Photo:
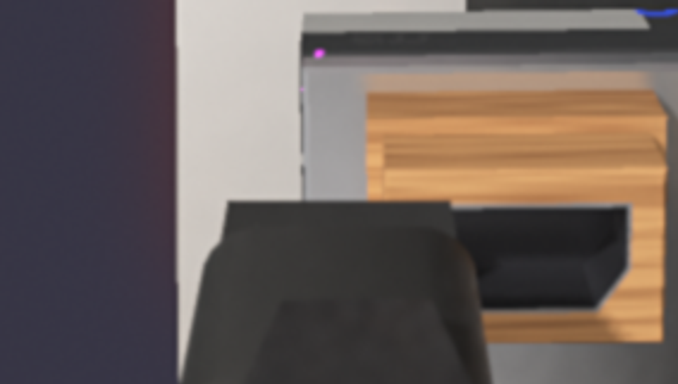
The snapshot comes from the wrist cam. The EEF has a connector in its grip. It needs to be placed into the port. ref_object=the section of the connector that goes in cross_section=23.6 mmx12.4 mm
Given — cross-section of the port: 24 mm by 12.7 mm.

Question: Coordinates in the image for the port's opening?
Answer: [525, 258]

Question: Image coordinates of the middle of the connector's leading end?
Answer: [339, 254]

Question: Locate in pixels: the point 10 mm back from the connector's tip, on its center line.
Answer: [338, 290]

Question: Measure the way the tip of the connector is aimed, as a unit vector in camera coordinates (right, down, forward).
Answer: [0.01, -0.22, 0.98]

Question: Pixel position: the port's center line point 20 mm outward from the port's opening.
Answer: [540, 327]

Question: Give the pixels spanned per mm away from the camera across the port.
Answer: 8.0

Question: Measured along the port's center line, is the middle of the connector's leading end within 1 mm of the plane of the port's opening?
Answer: no

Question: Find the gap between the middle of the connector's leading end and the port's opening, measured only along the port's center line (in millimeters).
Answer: 20.3

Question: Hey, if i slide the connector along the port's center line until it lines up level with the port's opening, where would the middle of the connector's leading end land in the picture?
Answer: [341, 190]

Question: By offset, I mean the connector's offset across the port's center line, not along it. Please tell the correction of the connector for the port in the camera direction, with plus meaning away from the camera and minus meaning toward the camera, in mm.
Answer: +10.6 mm
